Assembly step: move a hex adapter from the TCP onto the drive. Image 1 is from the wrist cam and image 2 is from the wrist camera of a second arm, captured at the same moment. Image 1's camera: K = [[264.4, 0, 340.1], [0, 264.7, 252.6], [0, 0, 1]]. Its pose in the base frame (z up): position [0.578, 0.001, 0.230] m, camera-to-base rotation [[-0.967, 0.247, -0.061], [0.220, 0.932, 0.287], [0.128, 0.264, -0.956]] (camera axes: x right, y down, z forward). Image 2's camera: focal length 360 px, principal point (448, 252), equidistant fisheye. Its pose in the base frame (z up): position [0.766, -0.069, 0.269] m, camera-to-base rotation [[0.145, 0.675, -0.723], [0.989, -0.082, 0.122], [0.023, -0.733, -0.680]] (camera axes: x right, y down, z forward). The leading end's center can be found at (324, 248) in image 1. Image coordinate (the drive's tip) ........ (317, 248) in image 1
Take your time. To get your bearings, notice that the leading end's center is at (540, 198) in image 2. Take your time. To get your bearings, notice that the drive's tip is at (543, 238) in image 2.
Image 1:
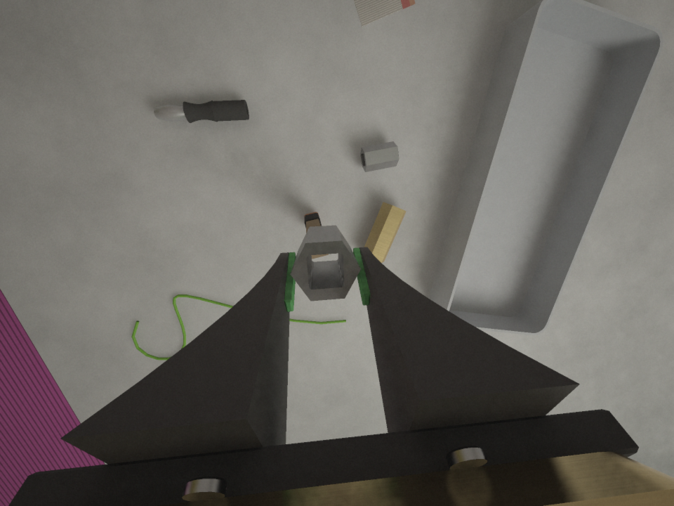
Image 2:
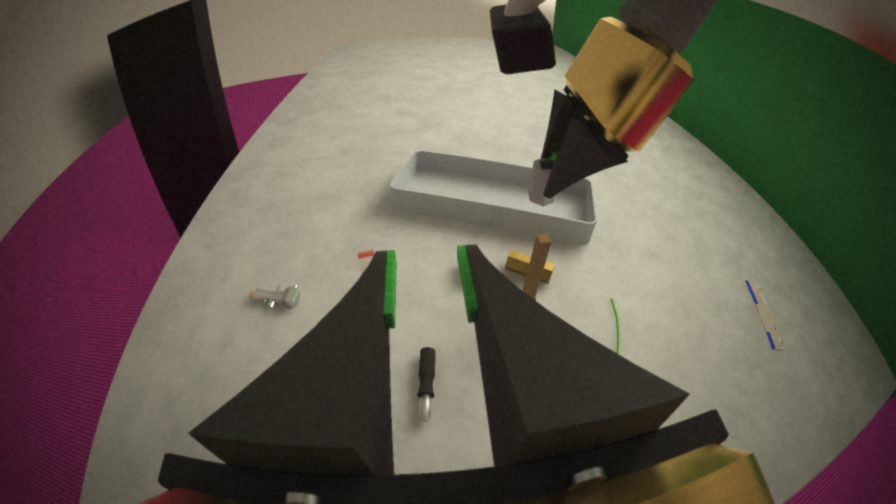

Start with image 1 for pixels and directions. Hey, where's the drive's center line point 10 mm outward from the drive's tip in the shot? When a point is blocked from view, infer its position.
(318, 253)
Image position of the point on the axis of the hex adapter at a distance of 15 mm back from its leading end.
(325, 259)
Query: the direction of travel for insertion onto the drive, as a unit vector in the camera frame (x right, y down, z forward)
[-0.13, -0.26, 0.96]
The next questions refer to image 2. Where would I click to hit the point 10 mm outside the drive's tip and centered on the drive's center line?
(546, 227)
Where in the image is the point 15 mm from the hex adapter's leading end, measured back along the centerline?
(544, 180)
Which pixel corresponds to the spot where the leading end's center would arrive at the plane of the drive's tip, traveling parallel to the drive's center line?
(532, 236)
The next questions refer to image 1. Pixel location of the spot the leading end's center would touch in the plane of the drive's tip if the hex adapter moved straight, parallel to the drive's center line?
(319, 231)
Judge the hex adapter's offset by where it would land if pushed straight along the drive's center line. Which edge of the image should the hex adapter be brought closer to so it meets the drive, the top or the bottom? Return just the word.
bottom
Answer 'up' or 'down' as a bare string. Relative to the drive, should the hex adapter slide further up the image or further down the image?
down
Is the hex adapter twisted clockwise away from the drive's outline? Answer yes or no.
Yes
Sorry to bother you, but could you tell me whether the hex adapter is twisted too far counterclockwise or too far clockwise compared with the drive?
Clockwise
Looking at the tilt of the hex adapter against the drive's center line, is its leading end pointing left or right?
right
